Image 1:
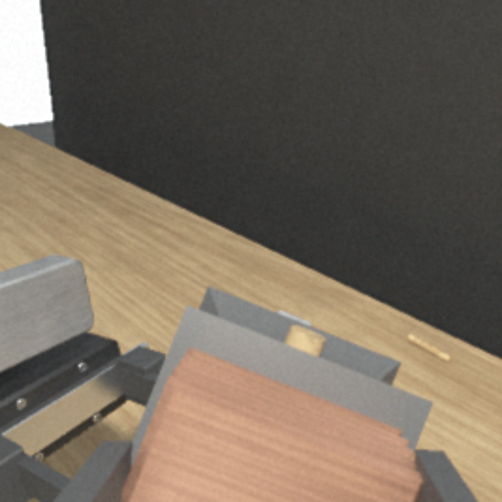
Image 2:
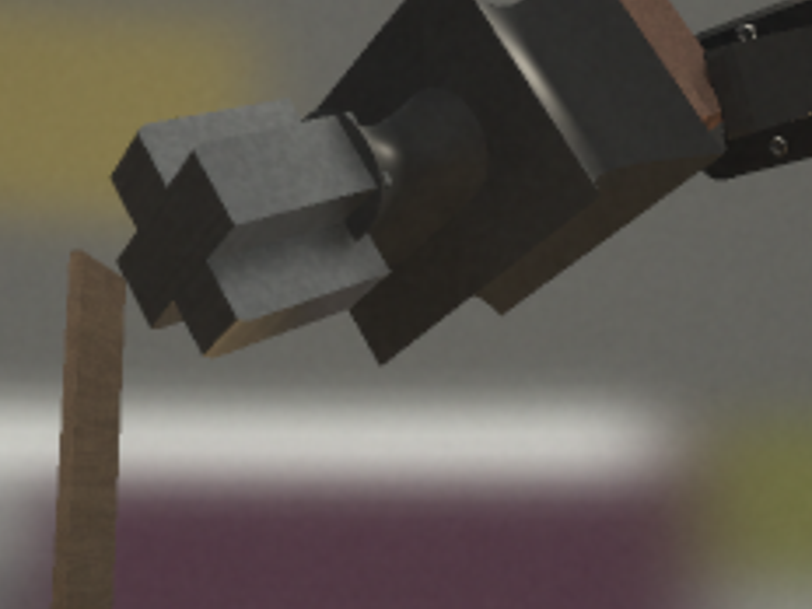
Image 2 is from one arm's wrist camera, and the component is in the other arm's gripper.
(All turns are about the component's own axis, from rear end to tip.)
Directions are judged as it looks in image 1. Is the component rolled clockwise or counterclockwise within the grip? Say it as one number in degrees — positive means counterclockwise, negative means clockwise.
-19.5

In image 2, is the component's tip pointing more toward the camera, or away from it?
toward
